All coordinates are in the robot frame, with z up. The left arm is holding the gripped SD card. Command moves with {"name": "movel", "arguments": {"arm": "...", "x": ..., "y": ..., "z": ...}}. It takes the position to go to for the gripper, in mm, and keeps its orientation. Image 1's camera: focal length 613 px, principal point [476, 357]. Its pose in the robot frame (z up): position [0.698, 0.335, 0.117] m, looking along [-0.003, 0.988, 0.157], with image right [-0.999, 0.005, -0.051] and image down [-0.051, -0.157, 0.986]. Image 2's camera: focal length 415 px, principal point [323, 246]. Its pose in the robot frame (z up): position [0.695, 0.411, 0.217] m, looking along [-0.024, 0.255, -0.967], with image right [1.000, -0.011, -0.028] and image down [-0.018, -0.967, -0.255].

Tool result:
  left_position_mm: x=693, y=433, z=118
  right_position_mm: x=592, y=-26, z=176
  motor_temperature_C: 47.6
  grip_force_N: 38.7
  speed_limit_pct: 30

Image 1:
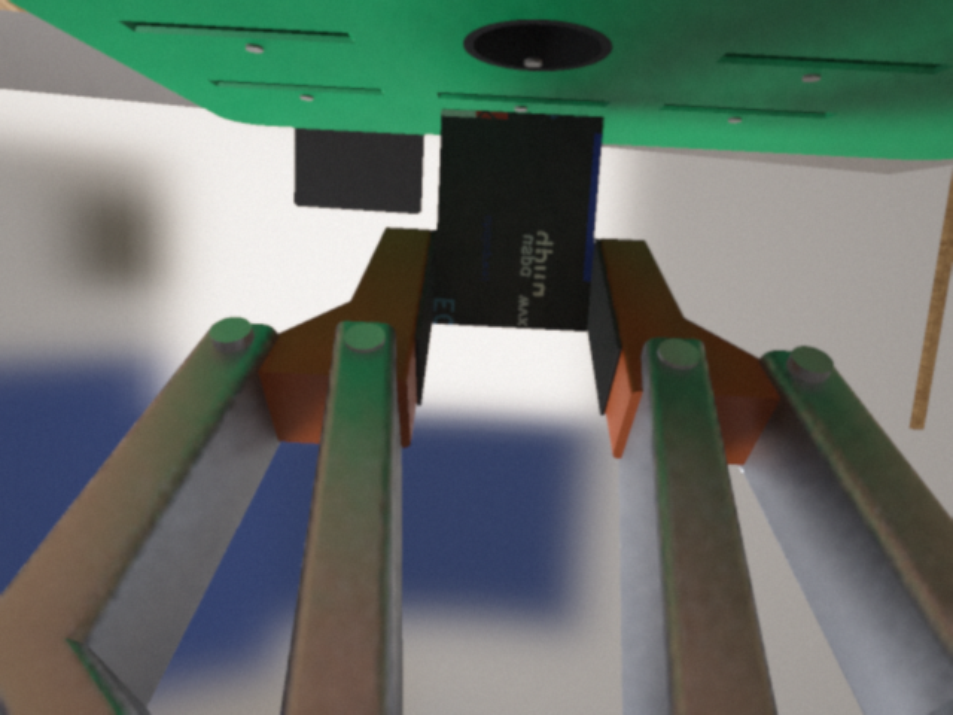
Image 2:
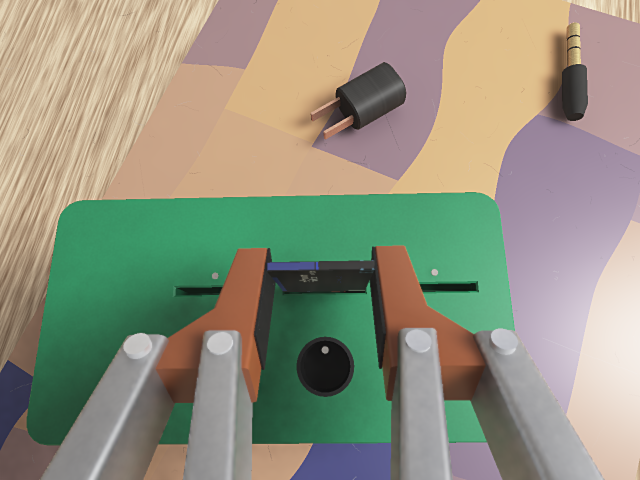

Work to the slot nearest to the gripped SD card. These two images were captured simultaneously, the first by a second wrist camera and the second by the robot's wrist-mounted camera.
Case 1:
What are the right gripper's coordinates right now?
x=592, y=-26, z=176
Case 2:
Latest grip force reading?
38.7 N
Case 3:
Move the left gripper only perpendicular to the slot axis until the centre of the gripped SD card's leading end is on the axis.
{"name": "movel", "arguments": {"arm": "left", "x": 693, "y": 433, "z": 118}}
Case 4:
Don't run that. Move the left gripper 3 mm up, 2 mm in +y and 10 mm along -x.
{"name": "movel", "arguments": {"arm": "left", "x": 683, "y": 435, "z": 121}}
